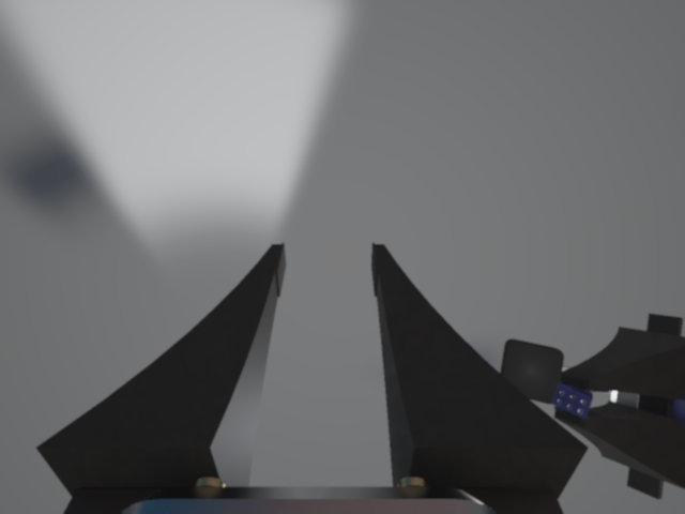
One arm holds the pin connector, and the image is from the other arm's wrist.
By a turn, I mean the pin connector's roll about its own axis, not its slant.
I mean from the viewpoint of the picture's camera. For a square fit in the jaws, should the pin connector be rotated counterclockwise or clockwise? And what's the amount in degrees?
counterclockwise, 9°

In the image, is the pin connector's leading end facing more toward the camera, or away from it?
toward
